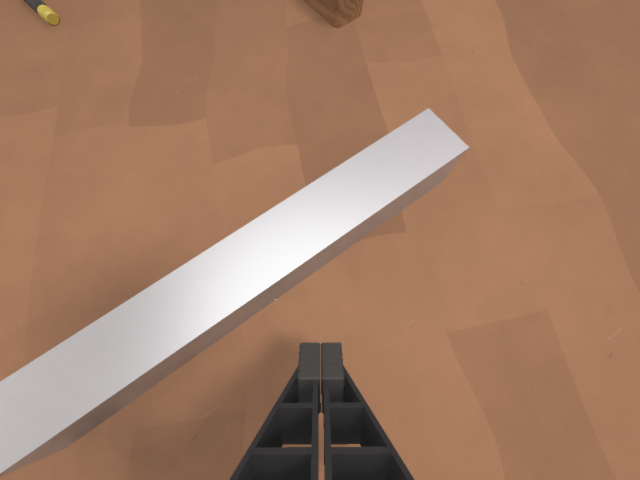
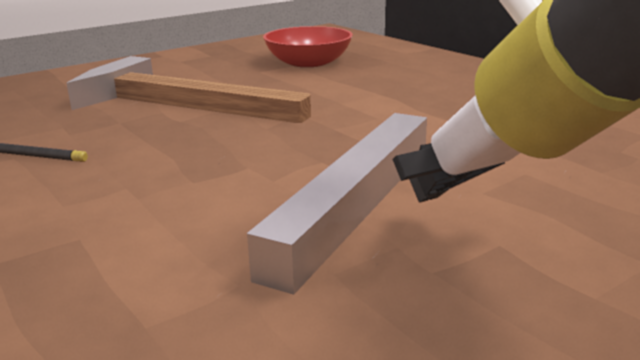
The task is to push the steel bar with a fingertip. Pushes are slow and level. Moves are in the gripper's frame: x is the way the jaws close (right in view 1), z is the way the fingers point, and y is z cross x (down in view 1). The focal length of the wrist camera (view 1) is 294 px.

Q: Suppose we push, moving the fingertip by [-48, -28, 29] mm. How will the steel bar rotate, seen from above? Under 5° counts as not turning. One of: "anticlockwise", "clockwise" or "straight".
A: clockwise

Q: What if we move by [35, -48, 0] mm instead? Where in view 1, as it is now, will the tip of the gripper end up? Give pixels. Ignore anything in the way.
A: [436, 247]

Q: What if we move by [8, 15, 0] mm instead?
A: [340, 386]

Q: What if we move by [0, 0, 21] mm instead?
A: [320, 320]

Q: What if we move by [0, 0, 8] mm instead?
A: [320, 343]

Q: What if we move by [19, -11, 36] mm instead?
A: [360, 280]

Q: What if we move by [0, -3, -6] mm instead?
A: [320, 368]

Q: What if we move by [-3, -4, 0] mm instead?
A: [312, 352]
